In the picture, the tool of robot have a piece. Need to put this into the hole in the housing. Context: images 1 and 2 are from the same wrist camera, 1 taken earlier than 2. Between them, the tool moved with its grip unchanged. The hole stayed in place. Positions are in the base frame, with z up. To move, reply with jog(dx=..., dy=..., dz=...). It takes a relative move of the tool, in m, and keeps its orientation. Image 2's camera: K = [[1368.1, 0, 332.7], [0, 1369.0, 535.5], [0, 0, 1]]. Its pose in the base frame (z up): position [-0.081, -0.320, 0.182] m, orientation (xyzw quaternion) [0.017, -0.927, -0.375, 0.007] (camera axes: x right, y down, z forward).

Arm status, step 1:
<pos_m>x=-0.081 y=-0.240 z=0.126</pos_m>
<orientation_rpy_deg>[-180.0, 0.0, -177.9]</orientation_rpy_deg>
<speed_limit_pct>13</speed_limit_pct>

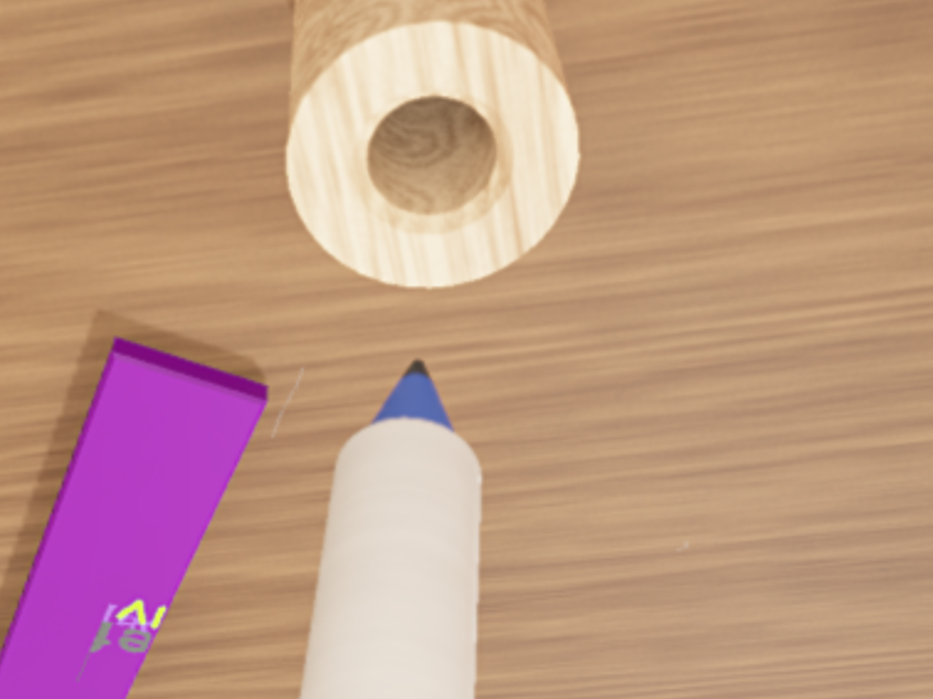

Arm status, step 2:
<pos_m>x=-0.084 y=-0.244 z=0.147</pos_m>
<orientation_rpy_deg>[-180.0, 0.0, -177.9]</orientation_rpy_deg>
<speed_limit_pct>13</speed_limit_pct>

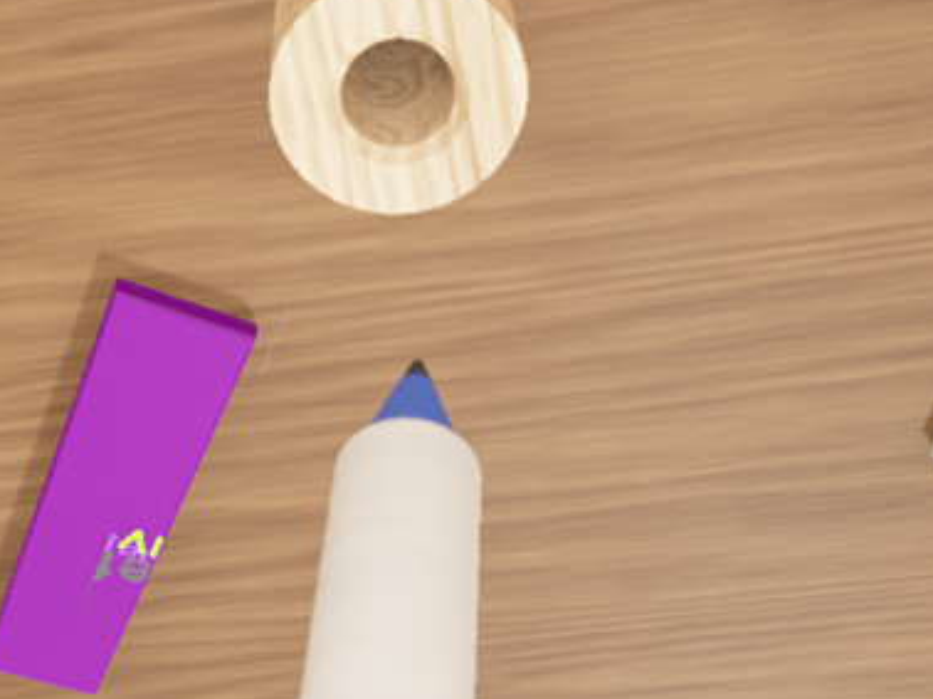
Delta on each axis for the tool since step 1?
x=-0.003 y=-0.004 z=0.021
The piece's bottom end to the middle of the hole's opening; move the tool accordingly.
jog(dx=0.001, dy=-0.008, dz=-0.037)
